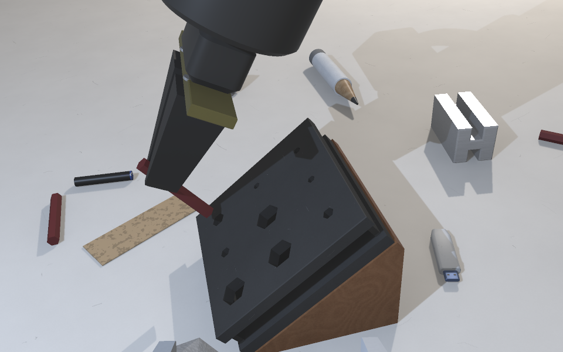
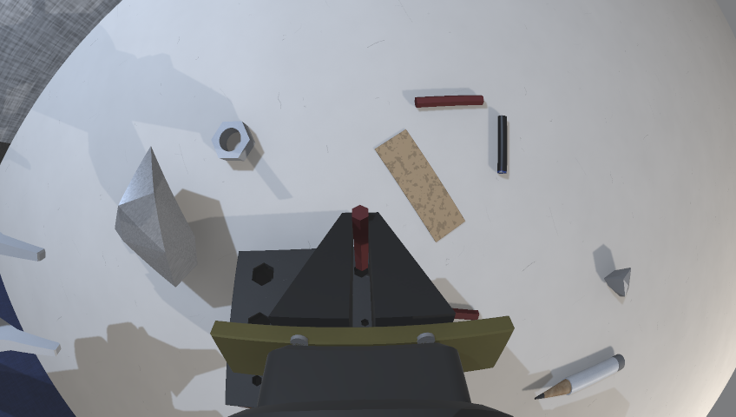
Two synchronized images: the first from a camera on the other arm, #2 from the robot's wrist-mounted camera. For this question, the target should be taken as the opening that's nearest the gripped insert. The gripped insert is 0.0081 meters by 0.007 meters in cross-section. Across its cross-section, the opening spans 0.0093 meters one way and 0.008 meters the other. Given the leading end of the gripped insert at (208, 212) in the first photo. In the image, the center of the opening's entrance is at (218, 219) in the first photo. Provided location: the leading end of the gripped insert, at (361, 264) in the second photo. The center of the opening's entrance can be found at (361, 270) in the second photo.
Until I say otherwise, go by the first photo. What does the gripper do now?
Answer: Roll the gripped insert 2.8° counterclockwise, as seen from its rear end. Then slide it straight in.
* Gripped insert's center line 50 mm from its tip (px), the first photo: (144, 165)
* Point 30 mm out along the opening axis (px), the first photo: (181, 193)
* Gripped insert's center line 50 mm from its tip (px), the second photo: (360, 215)
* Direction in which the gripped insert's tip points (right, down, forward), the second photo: [0.00, 0.58, 0.81]
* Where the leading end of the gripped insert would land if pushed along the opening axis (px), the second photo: (361, 270)
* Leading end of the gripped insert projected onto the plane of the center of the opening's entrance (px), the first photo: (217, 219)

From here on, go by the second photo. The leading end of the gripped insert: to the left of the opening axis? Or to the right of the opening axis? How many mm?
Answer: Right, 0.5 mm
